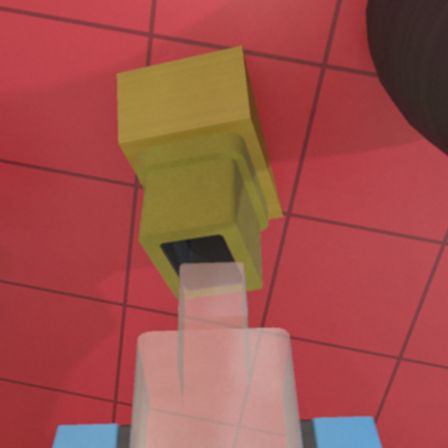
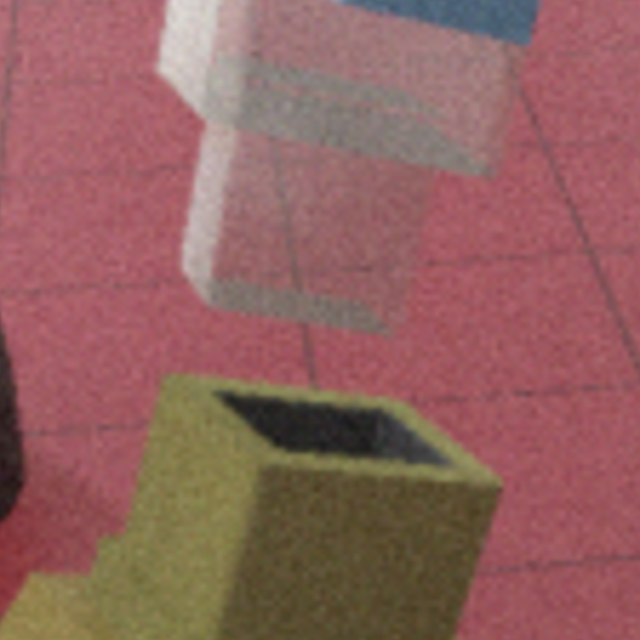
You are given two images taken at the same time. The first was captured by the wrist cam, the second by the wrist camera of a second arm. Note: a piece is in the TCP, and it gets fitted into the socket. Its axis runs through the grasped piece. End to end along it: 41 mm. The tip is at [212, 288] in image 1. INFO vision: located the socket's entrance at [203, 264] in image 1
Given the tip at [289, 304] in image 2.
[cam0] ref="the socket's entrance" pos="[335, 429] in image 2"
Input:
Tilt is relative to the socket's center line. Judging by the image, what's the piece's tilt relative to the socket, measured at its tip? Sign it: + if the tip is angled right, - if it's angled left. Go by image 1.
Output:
-2°
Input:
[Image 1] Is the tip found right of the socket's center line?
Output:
yes
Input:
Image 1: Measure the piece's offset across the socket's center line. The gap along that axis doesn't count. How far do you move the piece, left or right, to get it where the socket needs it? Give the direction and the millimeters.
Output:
2 mm left
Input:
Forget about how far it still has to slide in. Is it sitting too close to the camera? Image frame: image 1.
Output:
Yes
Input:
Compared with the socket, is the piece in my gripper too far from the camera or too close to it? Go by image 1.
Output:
It's too close to the camera.
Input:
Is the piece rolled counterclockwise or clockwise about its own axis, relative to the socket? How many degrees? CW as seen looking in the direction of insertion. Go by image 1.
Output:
clockwise, 15 degrees
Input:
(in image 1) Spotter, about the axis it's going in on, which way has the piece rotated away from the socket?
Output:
Clockwise
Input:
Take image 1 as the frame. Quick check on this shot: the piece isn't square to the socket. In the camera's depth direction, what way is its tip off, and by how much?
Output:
Away from the camera, 3°
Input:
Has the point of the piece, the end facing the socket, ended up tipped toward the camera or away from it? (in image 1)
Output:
Away from it
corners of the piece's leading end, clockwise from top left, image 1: [181, 263], [242, 261], [241, 311], [185, 312]
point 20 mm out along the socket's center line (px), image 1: [200, 354]
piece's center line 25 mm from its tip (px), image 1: [215, 419]
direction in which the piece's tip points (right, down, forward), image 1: [-0.03, -0.69, 0.72]
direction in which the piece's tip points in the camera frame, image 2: [-0.25, 0.89, 0.39]
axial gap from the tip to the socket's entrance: 10 mm
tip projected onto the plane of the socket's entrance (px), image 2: [262, 406]
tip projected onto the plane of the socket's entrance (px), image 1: [213, 247]
